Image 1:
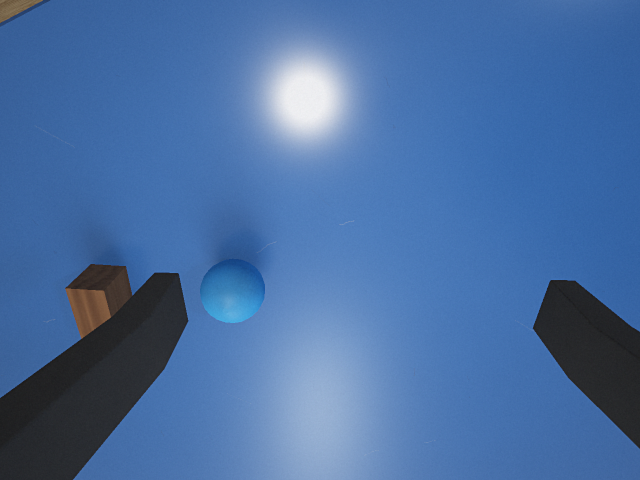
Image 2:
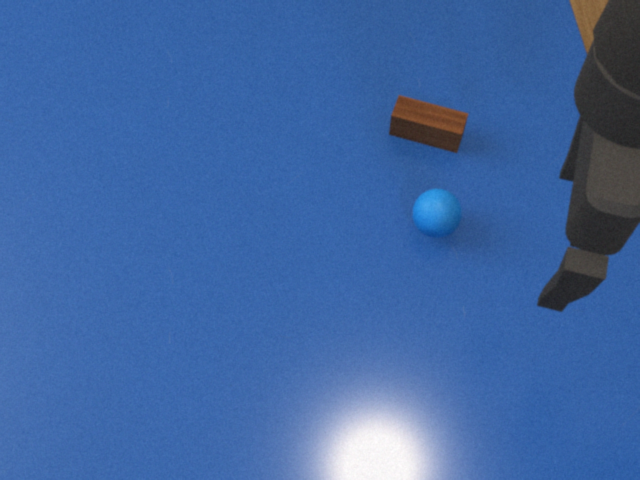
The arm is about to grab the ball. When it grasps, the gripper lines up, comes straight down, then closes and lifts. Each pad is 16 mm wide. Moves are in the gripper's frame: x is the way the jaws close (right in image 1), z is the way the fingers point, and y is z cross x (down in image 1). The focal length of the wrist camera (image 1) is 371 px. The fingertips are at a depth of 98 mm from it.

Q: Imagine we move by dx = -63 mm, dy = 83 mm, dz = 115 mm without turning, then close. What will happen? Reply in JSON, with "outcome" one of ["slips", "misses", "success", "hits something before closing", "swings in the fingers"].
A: {"outcome": "success"}
